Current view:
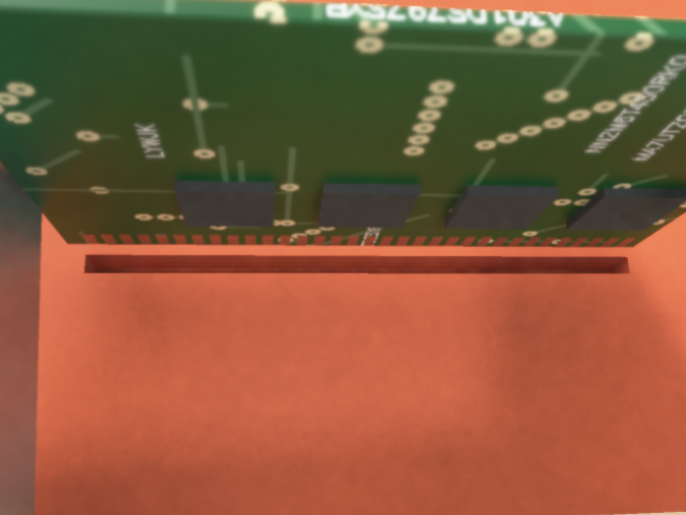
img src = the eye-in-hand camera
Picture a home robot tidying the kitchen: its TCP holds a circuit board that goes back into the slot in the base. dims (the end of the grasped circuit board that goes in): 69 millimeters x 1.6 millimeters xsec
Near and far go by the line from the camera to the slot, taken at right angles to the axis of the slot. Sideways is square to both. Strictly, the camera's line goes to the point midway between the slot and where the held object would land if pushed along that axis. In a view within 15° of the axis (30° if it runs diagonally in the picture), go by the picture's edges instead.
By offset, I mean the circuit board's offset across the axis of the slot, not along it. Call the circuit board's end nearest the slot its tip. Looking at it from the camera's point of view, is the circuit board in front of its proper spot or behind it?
behind

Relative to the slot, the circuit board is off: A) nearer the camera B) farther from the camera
B

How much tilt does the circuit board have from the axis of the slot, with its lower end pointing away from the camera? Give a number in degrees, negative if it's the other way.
0

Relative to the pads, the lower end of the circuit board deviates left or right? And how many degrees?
left, 8°

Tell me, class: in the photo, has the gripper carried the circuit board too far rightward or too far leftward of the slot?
It has carried it too far leftward.

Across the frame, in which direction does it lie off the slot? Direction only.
left

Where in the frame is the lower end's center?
[363, 240]

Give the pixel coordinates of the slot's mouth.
[368, 264]

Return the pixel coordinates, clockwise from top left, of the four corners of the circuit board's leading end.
[81, 231], [620, 235], [622, 247], [80, 244]

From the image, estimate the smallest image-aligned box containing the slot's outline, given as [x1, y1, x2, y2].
[89, 254, 625, 273]

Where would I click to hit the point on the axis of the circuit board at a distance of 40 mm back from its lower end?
[427, 72]

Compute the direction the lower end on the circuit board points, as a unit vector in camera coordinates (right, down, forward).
[-0.12, 0.29, 0.95]

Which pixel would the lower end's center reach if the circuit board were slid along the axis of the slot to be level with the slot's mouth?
[358, 251]

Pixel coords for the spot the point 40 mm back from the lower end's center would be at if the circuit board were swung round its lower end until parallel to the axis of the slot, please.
[427, 72]

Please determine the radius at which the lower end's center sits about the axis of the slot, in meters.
0.002 m
